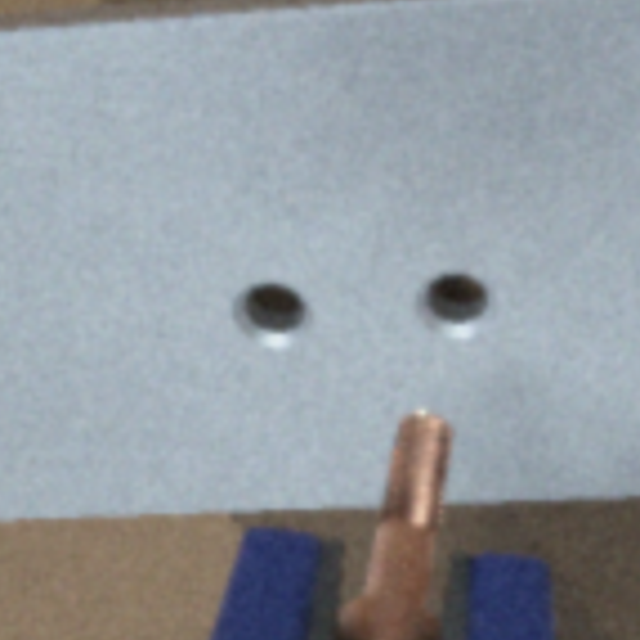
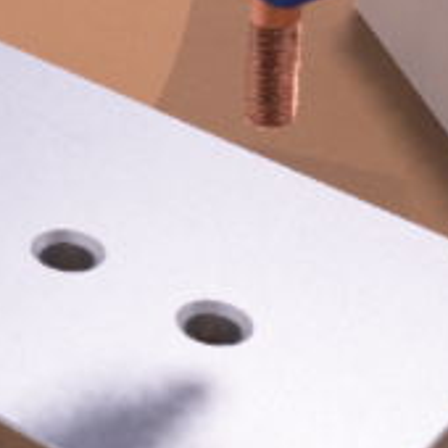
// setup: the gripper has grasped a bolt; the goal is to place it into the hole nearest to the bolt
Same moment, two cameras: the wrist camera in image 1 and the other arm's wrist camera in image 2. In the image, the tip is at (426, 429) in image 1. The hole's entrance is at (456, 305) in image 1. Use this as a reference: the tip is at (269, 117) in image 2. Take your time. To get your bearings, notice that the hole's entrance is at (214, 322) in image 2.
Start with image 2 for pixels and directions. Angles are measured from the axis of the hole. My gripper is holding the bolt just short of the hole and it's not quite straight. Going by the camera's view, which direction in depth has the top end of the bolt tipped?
Toward the camera

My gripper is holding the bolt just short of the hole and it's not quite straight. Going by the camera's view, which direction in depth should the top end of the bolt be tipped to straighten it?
Away from the camera
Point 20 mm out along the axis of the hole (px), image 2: (246, 157)

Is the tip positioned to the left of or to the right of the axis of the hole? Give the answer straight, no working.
Right

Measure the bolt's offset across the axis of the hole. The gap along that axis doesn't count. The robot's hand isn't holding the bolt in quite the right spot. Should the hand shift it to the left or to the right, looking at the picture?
It should shift it to the left.
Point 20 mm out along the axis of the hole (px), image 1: (438, 442)
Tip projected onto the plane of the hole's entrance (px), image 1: (448, 273)
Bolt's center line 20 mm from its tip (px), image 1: (389, 630)
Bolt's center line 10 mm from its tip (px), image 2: (274, 28)

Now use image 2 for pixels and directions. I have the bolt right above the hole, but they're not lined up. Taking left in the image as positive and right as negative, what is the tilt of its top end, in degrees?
6°

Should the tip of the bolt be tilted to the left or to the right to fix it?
The tip should be tilted to the left.
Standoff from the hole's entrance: 22.7 mm

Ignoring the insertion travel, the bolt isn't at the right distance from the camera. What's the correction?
Bring it closer to the camera.

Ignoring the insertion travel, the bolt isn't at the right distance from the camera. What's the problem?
It's too far from the camera.
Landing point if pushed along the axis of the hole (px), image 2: (232, 305)

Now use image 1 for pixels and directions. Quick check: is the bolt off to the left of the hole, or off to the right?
It's off to the left.

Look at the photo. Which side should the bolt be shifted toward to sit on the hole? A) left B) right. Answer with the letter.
B
